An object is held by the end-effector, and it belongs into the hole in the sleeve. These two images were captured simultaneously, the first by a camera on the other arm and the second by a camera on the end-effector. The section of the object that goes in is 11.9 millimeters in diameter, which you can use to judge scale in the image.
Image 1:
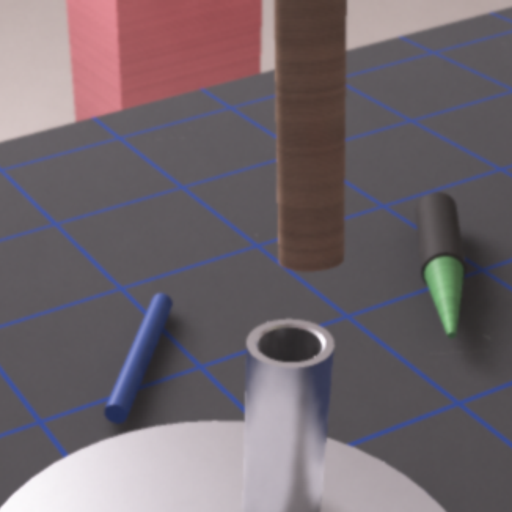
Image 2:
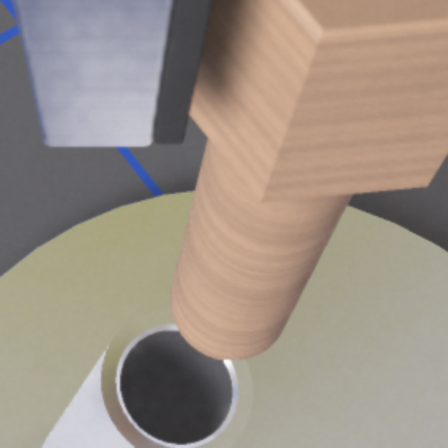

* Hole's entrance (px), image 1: (290, 342)
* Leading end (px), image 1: (311, 260)
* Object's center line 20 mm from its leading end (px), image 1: (310, 151)
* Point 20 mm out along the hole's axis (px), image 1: (294, 252)
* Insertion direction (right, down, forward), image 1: [0.07, 0.77, 0.64]
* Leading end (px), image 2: (229, 301)
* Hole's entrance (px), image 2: (177, 385)
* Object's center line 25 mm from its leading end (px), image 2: (257, 225)
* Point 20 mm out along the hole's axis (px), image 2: (225, 328)
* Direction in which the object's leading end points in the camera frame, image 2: [0.00, 0.43, 0.90]
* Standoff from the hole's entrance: 1.90 cm
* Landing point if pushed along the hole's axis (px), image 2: (184, 357)
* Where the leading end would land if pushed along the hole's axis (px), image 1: (305, 346)

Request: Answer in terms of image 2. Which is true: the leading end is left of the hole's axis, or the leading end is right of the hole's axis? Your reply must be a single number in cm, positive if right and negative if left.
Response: 0.09

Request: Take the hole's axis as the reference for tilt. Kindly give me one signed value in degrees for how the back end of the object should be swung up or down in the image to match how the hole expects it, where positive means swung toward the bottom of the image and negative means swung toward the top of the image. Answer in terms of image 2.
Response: -4°

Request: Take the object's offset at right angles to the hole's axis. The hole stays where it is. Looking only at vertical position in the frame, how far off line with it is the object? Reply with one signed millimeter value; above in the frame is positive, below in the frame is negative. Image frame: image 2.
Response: +3.1 mm

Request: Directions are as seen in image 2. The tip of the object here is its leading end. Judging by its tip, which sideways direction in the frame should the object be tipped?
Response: Left

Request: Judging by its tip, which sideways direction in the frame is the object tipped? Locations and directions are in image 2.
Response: Right
